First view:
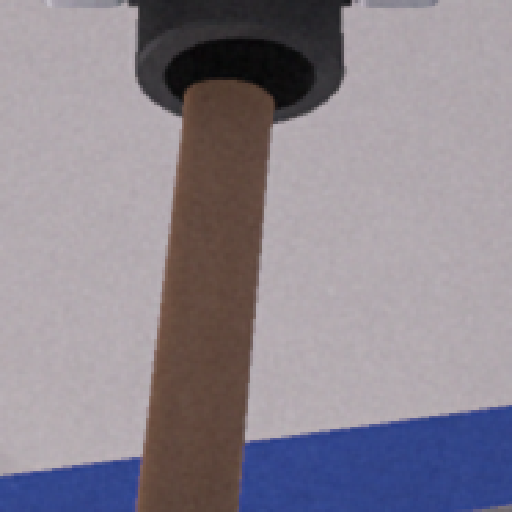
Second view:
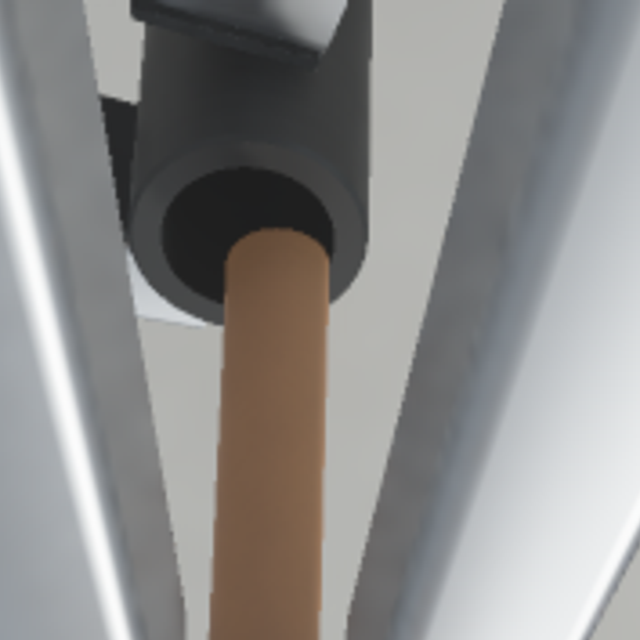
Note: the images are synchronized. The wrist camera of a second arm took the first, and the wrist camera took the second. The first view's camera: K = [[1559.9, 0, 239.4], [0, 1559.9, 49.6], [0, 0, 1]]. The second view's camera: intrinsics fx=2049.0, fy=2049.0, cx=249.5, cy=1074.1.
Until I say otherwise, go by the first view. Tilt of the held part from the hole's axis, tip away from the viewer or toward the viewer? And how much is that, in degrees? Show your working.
If it were straight, the held part would be seen about 60° from end-on
It's seen about 62° from end-on
Its rear end leans 62 - 60 = 2° away from the viewer, so its tip points toward the viewer
So: toward, 2°
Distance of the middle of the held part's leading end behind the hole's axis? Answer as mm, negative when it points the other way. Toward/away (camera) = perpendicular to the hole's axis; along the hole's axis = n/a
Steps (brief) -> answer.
The first view: tip at [229, 101], hole at [239, 78]
The second view: tip at [277, 267], hole at [247, 240]
Let g be the gap along the axis, d the offset away from the first view's camera, and s the offset to the right in the first view
s ≈ -0.9 mm
In the first view it looks 2.1 mm out along the axis: 0.86 g + 0.52 d = 2.1
In the second view it looks 2.4 mm across the axis (right is positive): 0.95 d + 0.3 s = 2.4
Solving: g = 0.7 mm, d = 2.8 mm
So: 2.8
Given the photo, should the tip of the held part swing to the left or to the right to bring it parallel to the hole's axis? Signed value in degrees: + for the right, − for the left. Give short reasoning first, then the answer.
Tip at [229, 101]
30 mm back along its center line: [194, 435]
If it were straight, that would be at [227, 432]
The difference has a component of 33.1 px to the left
At about 12.74 px/mm, that's 33.1 / 12.74 = 2.6 mm
Its rear end leans asin(2.6 / 30) = 5° that way, so its tip points to the right
So: -5
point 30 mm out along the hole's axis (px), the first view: [239, 412]
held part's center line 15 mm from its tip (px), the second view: [272, 427]
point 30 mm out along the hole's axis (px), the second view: [231, 548]
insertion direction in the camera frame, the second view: [0.04, -0.89, 0.44]
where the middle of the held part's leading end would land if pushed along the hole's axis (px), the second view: [278, 260]
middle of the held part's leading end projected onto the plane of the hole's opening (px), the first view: [229, 94]
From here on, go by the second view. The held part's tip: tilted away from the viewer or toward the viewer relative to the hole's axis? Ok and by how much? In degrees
toward, 5°
